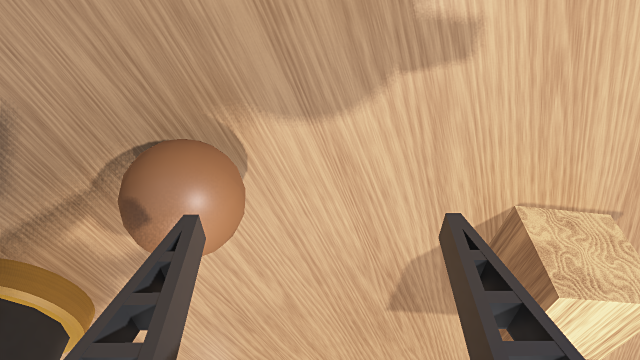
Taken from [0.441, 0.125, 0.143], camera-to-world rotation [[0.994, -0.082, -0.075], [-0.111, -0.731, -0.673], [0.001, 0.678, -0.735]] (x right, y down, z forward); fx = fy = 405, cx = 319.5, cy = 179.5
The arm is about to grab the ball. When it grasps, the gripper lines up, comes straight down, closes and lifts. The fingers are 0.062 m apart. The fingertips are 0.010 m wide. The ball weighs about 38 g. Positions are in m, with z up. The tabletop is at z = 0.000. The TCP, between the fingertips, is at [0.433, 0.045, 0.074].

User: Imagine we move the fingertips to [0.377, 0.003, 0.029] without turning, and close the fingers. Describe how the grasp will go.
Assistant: It's held firmly, and lifts cleanly.

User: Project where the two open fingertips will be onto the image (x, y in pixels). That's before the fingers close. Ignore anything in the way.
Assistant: [126, 220] and [273, 220]

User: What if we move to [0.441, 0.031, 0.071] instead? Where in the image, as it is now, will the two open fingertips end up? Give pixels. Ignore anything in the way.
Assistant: [248, 249] and [465, 248]

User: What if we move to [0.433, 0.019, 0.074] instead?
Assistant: [229, 283] and [433, 282]

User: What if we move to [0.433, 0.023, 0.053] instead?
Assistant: [236, 221] and [421, 220]
